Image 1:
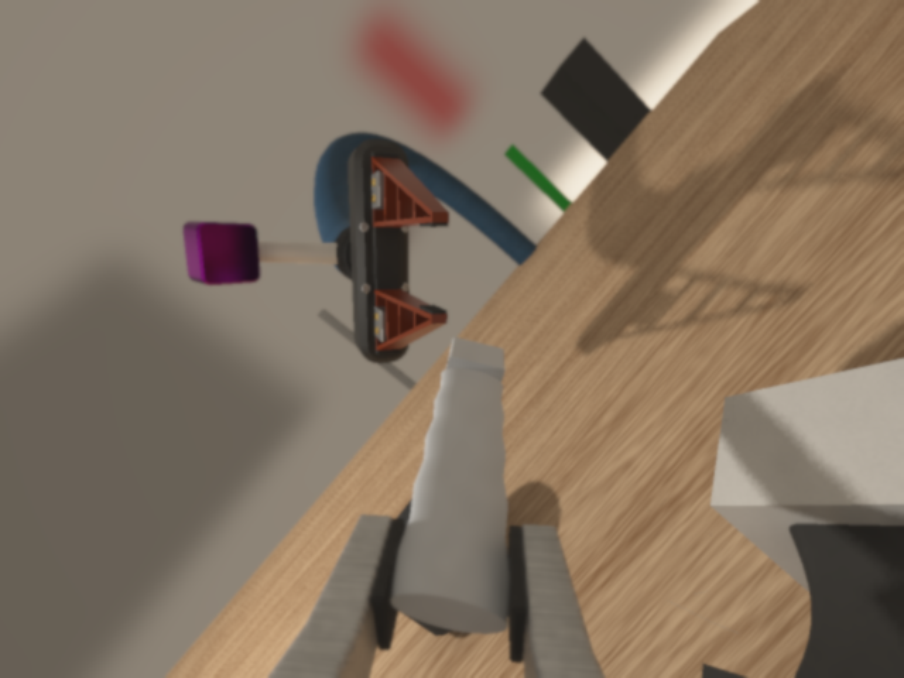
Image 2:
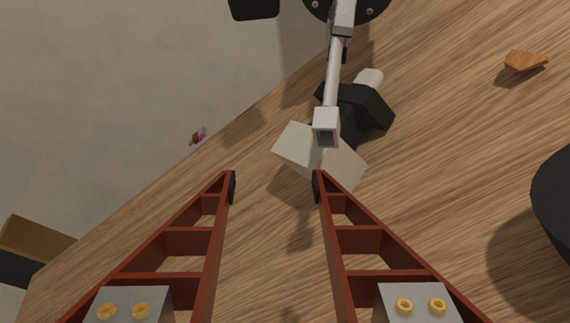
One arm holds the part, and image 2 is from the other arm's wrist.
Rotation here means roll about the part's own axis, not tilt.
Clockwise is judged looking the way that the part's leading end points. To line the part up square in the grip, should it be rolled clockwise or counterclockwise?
Counterclockwise

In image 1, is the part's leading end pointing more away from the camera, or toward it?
Away
